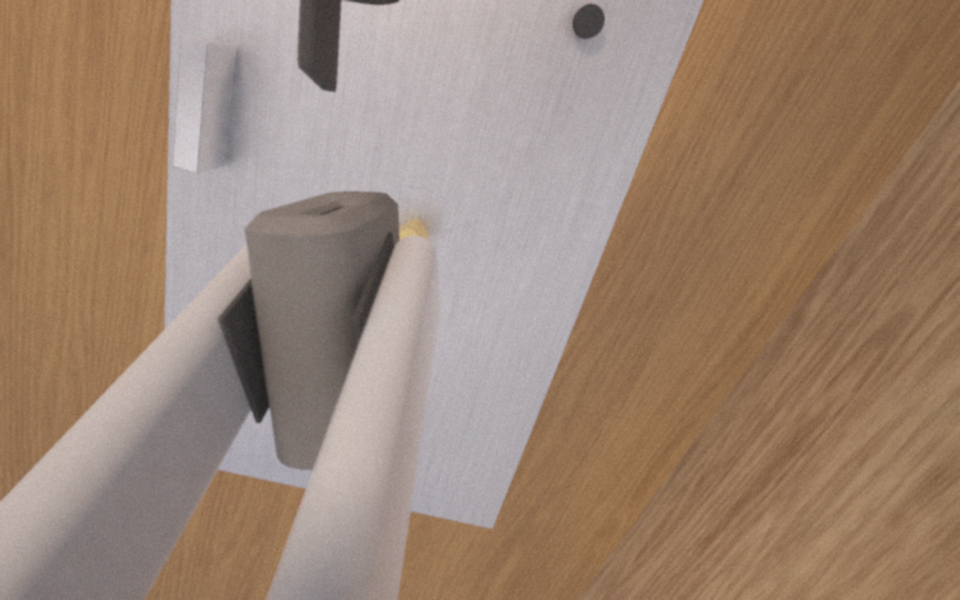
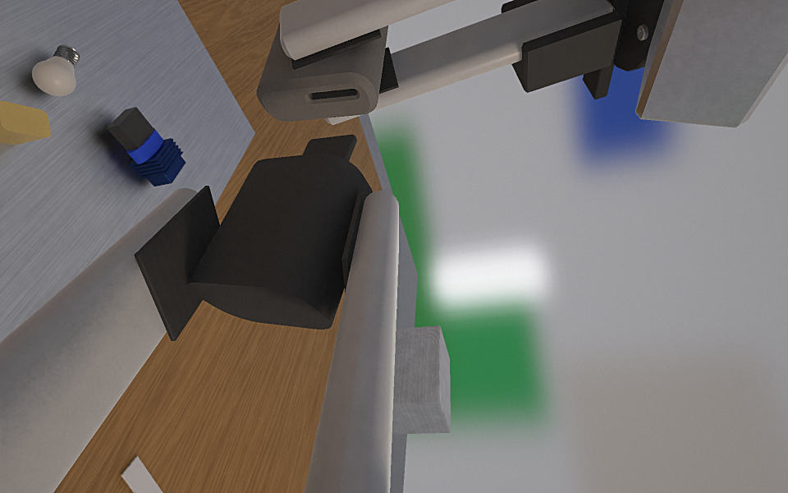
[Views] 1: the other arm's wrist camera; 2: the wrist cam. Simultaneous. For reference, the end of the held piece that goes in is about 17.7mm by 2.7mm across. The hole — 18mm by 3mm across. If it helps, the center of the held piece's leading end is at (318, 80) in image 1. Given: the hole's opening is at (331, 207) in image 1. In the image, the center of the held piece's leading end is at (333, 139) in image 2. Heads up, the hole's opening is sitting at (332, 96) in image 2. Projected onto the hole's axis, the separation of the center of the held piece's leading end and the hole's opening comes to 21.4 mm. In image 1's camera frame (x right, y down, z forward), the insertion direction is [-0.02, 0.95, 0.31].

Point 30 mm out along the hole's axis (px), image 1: (316, 27)
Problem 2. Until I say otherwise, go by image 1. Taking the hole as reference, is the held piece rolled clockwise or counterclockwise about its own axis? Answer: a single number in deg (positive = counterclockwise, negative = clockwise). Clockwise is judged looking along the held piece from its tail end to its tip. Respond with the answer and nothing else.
+10
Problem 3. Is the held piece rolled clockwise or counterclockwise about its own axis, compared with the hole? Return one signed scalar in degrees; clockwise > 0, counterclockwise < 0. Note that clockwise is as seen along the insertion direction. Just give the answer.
-10
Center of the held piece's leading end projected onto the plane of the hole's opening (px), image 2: (342, 91)
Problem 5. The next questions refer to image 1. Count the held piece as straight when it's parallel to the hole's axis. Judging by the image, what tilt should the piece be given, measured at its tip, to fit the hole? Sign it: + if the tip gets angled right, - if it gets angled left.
8°
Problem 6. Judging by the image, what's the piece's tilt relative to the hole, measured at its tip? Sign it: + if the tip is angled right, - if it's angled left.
-8°
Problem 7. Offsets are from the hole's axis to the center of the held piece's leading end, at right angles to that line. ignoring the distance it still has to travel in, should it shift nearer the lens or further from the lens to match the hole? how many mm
further from the lens, 4.6 mm
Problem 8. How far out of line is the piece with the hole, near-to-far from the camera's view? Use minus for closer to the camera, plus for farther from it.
-4.6 mm
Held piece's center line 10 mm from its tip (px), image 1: (322, 15)
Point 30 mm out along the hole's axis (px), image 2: (317, 165)
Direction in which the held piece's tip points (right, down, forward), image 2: [0.23, -0.84, 0.50]
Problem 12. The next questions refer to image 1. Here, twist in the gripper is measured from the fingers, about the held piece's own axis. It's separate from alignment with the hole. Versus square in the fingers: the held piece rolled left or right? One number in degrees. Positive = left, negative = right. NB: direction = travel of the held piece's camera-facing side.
-20
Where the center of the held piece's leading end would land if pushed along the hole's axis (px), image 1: (329, 210)
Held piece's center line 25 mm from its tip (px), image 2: (305, 201)
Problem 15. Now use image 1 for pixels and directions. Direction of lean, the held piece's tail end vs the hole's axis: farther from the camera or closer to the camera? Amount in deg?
6° farther
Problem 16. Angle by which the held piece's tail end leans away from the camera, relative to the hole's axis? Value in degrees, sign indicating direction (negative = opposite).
+6
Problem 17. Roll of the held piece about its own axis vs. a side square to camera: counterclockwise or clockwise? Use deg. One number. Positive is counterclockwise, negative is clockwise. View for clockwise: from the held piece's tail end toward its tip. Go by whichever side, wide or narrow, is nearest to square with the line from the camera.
-13
